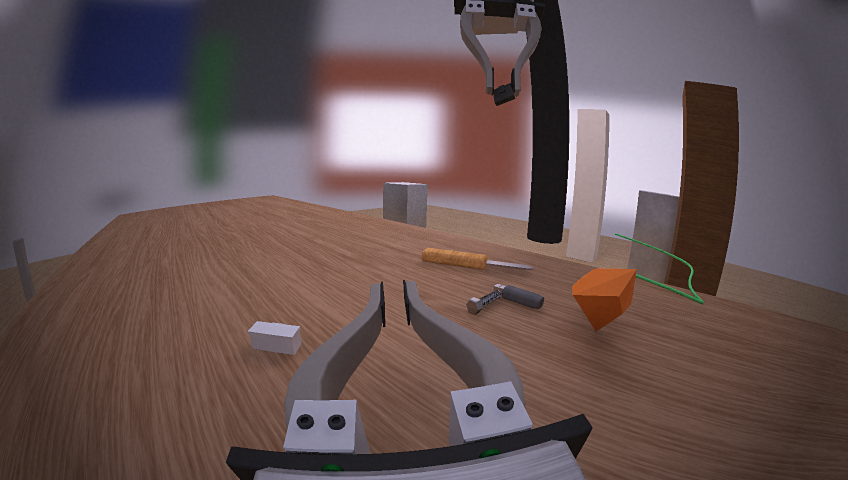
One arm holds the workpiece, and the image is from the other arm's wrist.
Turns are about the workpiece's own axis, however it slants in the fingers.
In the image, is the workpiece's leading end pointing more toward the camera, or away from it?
Toward

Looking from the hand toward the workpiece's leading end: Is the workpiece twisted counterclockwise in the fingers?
No

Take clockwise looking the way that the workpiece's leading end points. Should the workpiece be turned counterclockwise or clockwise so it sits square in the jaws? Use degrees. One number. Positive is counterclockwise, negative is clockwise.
+30
